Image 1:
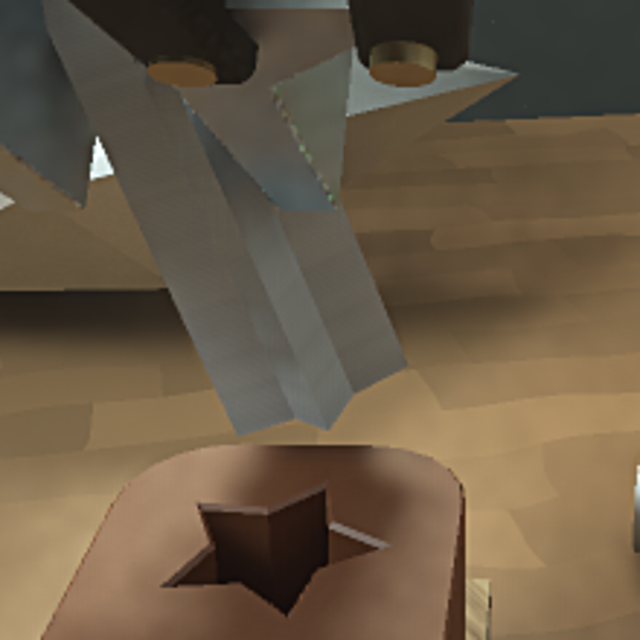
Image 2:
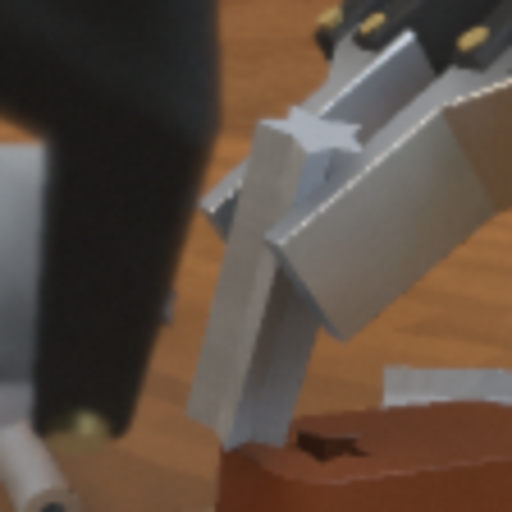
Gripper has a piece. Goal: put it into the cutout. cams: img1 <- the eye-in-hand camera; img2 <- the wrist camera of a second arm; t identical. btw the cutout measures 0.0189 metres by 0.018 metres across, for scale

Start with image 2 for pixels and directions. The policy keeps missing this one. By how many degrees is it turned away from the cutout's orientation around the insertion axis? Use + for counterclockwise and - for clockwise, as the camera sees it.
-4°
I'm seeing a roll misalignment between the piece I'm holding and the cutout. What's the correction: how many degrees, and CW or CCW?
4° CCW
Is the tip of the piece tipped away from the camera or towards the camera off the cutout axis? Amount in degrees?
16° away
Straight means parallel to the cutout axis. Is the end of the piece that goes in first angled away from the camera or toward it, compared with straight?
away
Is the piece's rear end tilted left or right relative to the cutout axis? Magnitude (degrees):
10° right
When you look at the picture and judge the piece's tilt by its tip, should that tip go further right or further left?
The tip should go further right.
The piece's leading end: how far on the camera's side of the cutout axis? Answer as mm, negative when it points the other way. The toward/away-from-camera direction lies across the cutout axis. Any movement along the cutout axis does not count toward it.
9
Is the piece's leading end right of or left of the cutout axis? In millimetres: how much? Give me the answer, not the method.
16 mm left
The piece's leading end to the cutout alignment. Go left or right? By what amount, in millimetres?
16 mm right
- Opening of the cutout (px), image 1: [274, 544]
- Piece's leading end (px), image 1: [322, 388]
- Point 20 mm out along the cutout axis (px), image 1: [264, 353]
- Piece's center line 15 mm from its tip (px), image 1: [267, 264]
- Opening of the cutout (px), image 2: [325, 445]
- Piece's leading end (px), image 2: [237, 422]
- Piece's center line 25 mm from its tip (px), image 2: [271, 301]
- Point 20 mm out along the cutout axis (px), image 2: [334, 339]
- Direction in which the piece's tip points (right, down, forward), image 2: [-0.19, 0.78, 0.59]
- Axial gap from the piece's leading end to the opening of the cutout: 6 mm
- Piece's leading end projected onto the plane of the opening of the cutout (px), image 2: [235, 453]
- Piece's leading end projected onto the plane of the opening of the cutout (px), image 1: [324, 436]
